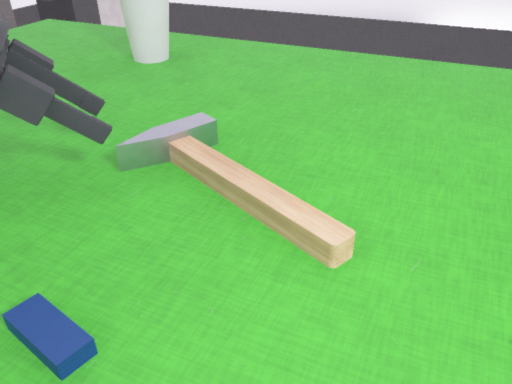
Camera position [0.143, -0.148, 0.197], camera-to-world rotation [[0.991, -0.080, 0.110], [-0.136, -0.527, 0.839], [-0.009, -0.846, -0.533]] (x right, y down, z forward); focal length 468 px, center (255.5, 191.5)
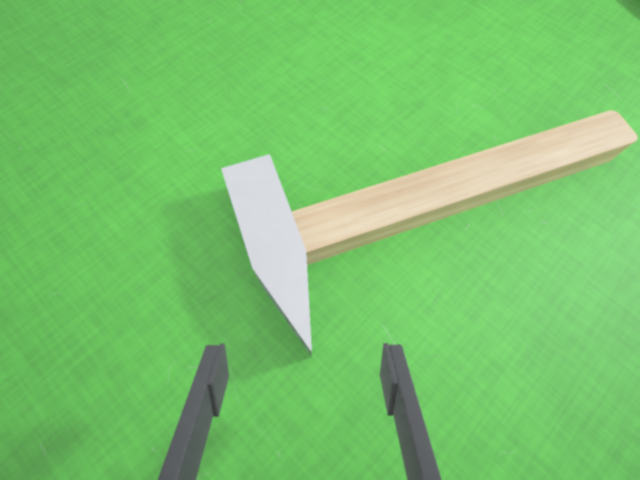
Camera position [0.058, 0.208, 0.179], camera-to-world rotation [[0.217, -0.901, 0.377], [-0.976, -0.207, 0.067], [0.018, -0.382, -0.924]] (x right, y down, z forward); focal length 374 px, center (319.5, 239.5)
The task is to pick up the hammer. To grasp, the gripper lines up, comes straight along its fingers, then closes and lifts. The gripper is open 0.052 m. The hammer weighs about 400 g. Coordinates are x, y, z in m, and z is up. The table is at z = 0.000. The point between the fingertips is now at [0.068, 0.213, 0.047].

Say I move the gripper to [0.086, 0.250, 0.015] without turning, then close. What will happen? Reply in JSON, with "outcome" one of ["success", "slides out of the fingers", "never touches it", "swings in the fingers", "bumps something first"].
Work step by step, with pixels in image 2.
Open fingertips: [173, 303] and [292, 303]
Their height above the table: 0.015 m
Way in: a finger hits the hammer at [302, 337].
Answer: {"outcome": "bumps something first"}

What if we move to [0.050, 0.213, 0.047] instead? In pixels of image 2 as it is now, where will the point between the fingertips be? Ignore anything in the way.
[291, 415]

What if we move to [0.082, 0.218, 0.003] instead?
[303, 334]

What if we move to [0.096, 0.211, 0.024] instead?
[325, 297]
